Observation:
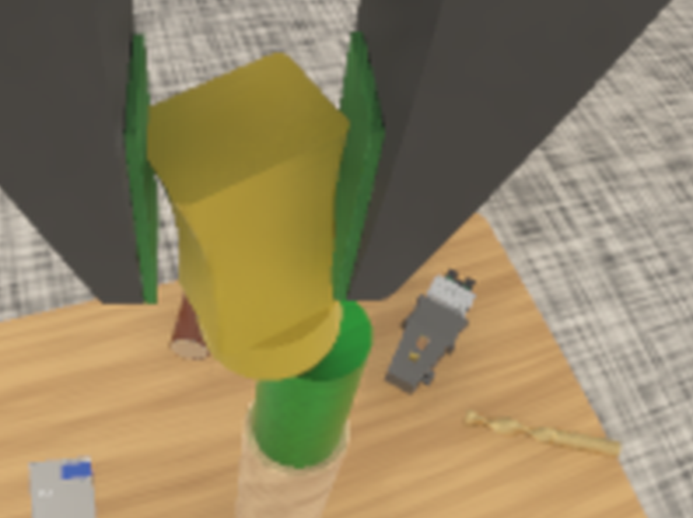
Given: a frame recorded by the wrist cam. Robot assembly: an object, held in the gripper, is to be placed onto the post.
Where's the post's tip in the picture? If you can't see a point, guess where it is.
(317, 331)
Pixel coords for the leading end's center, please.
(270, 318)
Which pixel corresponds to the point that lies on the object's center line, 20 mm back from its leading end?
(258, 248)
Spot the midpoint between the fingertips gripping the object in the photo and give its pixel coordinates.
(243, 255)
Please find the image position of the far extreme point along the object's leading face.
(280, 261)
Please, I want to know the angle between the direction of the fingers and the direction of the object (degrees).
9
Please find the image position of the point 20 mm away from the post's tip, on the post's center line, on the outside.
(331, 264)
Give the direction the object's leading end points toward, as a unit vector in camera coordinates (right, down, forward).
[0.15, 0.60, 0.79]
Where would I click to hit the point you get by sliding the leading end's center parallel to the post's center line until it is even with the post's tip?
(269, 329)
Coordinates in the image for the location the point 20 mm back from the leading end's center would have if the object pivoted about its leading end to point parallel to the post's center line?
(278, 247)
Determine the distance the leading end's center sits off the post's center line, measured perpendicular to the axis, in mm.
8
